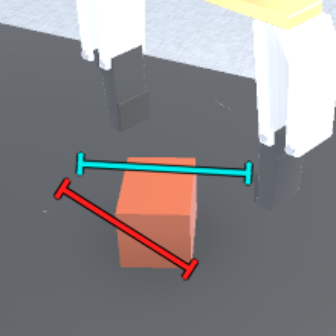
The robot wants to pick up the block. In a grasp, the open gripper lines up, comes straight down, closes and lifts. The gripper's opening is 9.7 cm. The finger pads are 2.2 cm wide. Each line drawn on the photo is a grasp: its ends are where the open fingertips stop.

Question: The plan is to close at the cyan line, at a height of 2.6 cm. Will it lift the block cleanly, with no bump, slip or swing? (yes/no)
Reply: yes
